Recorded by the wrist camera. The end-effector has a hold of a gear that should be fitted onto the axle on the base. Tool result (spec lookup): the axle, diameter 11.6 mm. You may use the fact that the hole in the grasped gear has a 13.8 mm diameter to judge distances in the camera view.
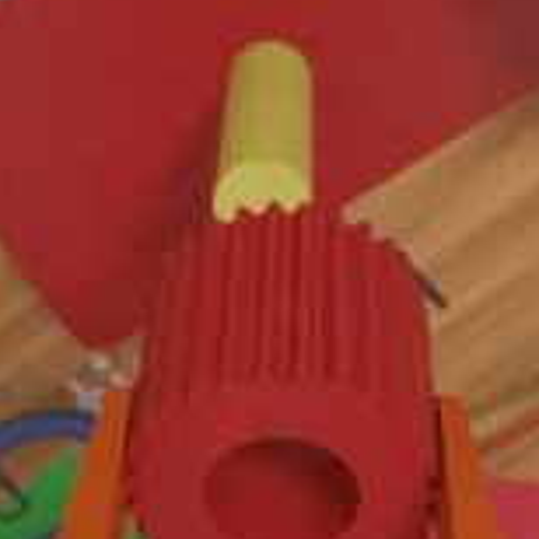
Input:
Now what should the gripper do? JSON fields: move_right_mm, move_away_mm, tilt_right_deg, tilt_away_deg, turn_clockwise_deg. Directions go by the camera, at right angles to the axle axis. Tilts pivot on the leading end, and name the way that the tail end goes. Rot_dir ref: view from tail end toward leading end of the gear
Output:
{"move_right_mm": -3.3, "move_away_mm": 3.5, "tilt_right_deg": 0, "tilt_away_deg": -11, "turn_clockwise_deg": 0}
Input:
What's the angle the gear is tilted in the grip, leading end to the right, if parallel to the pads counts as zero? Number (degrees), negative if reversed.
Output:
0
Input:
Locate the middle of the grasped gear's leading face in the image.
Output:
(287,314)
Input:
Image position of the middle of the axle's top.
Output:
(262,204)
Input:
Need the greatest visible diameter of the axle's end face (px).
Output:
97 px
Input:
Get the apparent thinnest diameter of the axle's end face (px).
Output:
89 px
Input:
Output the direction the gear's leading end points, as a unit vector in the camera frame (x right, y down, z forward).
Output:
[0.03, -0.41, 0.91]
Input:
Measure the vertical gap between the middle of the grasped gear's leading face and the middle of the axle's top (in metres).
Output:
0.031 m
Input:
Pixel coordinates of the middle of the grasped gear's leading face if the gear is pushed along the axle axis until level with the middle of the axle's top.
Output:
(291,179)
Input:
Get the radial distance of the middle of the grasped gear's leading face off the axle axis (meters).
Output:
0.005 m
